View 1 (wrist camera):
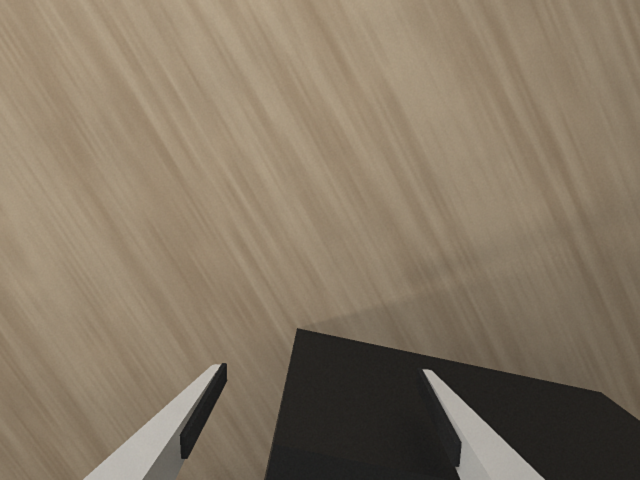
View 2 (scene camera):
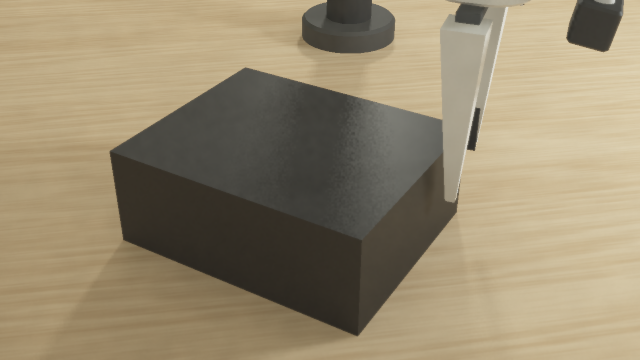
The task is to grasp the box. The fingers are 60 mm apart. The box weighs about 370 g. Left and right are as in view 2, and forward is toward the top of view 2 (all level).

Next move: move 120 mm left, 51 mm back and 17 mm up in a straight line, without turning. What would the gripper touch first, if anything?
The box
